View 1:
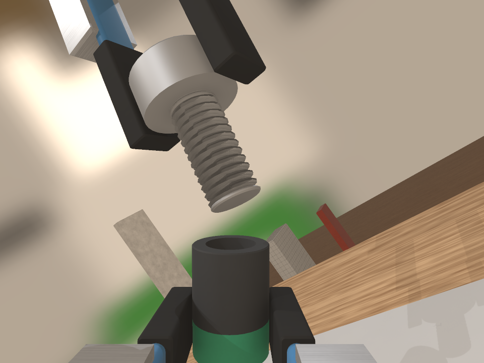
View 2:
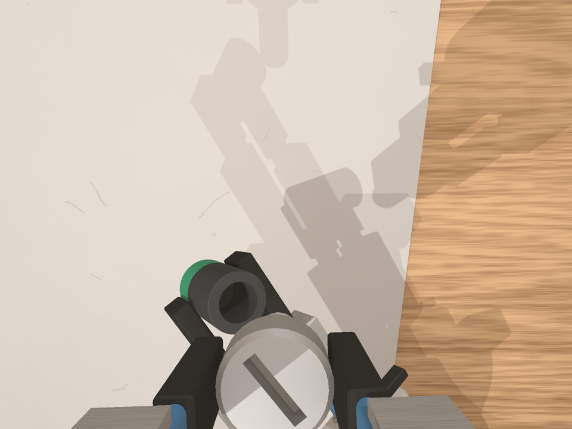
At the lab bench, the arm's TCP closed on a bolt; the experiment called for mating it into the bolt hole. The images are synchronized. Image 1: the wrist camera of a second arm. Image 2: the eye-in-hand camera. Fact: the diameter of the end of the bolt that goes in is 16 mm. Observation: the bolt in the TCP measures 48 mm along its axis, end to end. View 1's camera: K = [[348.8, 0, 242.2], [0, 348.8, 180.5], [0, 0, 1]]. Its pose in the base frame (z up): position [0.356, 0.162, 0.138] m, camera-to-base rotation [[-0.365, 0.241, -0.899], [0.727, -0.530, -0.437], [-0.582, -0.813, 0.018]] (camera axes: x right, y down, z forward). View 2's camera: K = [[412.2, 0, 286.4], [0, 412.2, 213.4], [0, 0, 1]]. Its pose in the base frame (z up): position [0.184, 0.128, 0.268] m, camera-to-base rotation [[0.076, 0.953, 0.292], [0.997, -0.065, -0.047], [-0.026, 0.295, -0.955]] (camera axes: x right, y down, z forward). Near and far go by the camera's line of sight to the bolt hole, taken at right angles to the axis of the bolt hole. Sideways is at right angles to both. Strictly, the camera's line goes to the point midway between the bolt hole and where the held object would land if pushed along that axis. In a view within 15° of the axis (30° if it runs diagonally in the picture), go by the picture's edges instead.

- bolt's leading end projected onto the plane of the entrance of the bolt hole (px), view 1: (236, 253)
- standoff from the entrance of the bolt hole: 15.1 mm

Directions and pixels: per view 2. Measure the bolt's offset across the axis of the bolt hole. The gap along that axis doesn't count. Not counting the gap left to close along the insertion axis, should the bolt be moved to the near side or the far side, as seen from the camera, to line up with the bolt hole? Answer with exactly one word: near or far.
near

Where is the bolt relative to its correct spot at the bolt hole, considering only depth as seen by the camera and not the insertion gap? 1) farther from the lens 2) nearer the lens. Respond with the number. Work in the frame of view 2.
1
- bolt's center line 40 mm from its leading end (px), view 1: (183, 87)
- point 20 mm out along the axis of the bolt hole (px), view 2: (263, 314)
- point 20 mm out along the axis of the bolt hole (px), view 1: (230, 181)
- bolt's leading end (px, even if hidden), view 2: (277, 333)

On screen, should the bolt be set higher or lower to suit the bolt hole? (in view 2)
higher

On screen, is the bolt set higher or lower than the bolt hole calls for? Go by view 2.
lower
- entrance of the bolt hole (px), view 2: (238, 302)
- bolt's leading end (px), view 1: (236, 201)
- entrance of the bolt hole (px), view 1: (230, 243)

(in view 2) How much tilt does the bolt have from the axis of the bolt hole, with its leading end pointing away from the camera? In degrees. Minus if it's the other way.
28
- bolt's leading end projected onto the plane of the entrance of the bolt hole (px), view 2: (258, 322)
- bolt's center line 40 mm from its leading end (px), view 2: (275, 377)
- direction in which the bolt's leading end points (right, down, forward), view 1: [0.42, 0.88, -0.25]

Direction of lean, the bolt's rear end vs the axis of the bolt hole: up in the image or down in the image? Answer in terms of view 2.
down

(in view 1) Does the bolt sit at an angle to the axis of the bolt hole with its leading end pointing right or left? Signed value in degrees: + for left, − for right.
-24

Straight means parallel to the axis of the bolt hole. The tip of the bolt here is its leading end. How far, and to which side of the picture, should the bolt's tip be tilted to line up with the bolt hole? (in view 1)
24° to the left
